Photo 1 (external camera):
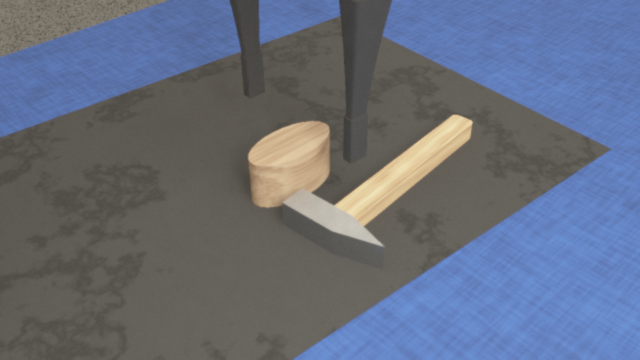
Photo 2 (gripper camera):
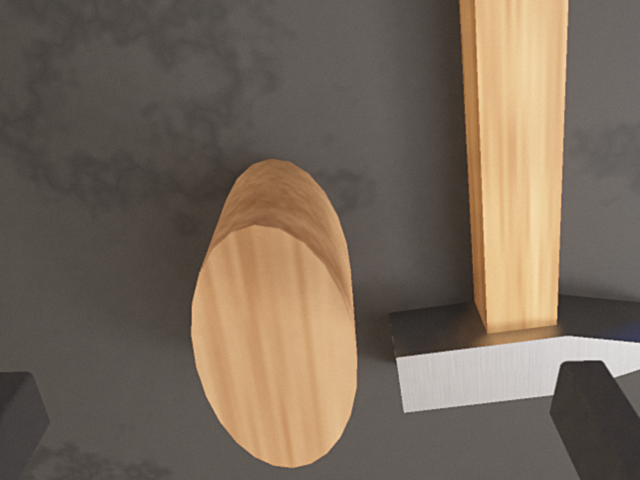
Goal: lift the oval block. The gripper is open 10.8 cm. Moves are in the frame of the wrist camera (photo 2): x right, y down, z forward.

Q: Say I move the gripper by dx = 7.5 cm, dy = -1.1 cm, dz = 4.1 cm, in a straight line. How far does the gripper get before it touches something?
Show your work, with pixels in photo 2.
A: Path of the gripper's tip: [295, 392] to [565, 315]
Height above the table: 5.7 cm to 1.5 cm
After 3.7 cm, a finger hits the oval block at [205, 338].
Answer: About 3.7 cm

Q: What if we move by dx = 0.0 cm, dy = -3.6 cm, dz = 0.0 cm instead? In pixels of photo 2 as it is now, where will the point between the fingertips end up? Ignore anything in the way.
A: [295, 222]
